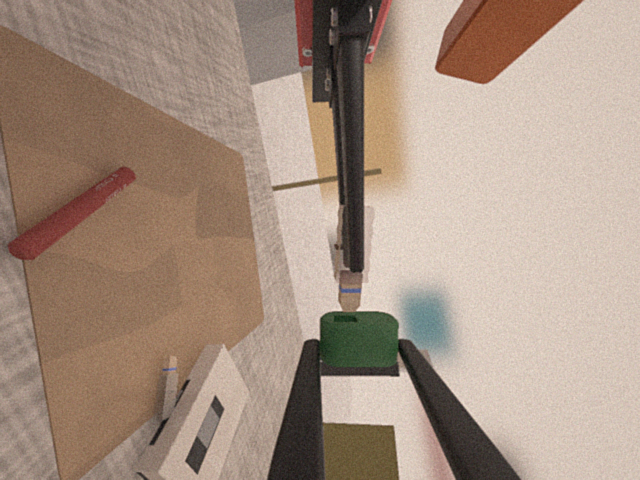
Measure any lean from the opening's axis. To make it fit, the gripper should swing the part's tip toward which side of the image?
Right
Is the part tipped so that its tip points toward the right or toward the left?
Its tip points toward the left.
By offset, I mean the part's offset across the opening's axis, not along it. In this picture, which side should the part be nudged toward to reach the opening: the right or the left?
It should be nudged toward the left.
